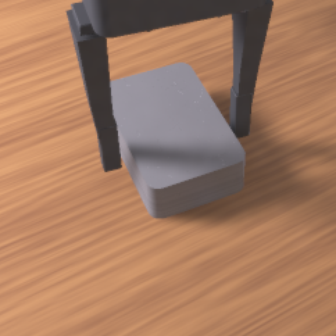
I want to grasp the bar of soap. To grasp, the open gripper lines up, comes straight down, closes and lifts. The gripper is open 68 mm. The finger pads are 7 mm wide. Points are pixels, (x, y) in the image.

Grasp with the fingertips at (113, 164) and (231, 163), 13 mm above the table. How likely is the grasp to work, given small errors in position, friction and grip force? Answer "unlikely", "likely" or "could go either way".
unlikely
